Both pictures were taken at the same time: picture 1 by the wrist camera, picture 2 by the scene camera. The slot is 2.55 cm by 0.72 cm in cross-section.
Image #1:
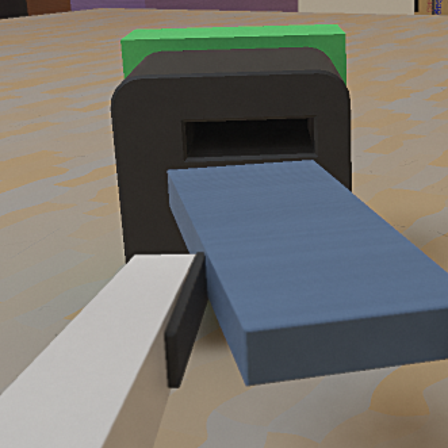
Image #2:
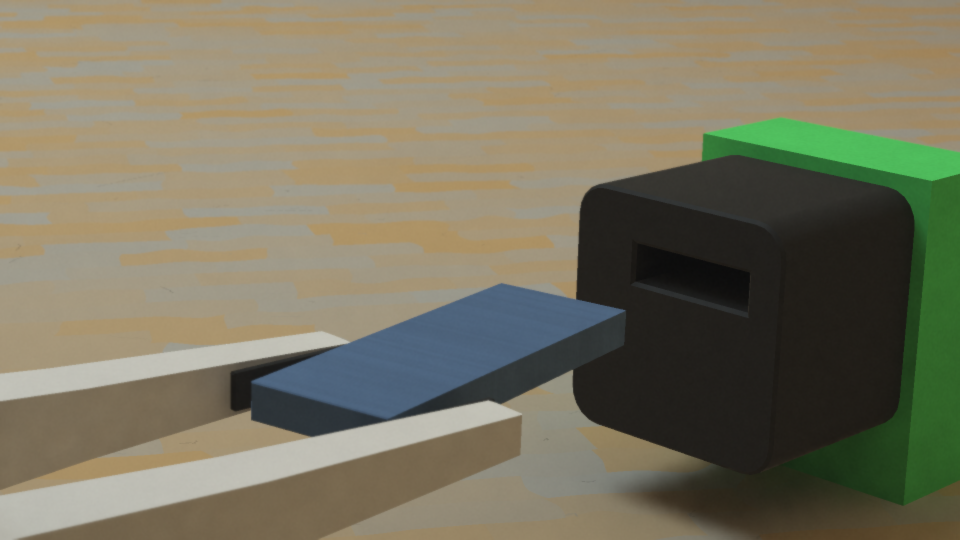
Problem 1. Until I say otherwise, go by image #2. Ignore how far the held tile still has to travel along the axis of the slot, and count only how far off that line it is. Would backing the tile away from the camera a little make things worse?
Yes
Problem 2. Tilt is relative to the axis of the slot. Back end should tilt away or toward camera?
away
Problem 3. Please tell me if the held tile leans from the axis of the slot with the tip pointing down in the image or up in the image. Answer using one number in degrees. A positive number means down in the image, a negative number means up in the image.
-4
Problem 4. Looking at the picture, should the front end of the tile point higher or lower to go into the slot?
lower
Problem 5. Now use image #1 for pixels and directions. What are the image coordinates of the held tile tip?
x=242, y=182
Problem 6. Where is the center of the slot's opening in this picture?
x=250, y=138
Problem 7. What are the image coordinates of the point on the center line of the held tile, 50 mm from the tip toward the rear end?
x=321, y=284
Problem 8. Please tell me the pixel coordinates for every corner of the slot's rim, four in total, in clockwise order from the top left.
x=184, y=122, x=313, y=118, x=314, y=154, x=187, y=158
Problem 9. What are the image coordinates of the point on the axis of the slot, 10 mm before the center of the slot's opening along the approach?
x=250, y=149
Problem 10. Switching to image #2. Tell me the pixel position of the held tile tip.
x=562, y=313
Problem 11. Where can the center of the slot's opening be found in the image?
x=689, y=277
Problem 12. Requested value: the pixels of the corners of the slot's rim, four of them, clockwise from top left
x=635, y=243, x=748, y=273, x=745, y=313, x=633, y=282
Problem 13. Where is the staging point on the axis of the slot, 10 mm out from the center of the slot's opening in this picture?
x=652, y=288
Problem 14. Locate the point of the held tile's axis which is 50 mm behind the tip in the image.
x=388, y=388
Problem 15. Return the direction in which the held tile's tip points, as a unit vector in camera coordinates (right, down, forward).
[0.54, -0.21, 0.81]
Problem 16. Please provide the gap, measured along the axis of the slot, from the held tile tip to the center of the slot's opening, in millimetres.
32.2 mm
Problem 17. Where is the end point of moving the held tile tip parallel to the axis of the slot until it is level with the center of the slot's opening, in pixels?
x=683, y=279
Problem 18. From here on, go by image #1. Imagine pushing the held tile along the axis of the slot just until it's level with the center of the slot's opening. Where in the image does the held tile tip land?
x=244, y=141
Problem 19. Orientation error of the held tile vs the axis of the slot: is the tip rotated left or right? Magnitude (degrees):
left, 11°
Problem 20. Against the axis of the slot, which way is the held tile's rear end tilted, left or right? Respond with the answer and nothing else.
right
